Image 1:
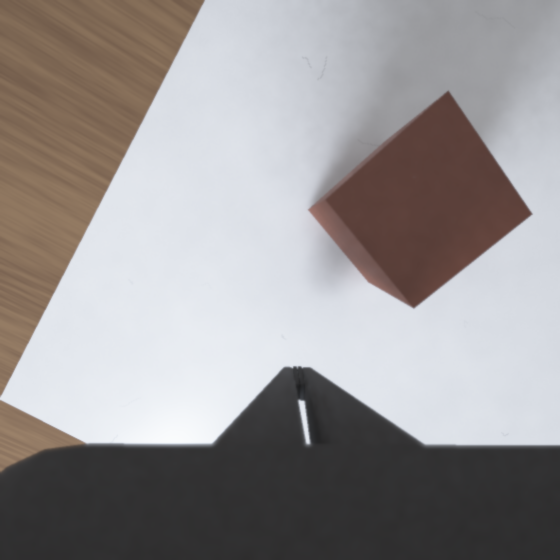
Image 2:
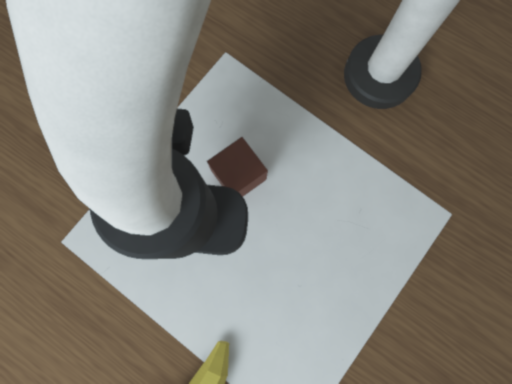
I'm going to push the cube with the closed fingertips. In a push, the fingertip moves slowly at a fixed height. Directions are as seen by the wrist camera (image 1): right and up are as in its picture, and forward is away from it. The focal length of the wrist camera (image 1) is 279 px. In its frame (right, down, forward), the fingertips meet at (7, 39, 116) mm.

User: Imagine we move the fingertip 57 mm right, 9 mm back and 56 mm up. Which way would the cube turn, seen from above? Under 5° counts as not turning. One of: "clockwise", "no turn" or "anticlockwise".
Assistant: anticlockwise

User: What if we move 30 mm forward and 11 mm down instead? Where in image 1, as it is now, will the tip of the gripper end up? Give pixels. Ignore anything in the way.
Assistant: (293, 374)

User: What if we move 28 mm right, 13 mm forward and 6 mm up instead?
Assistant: (355, 350)
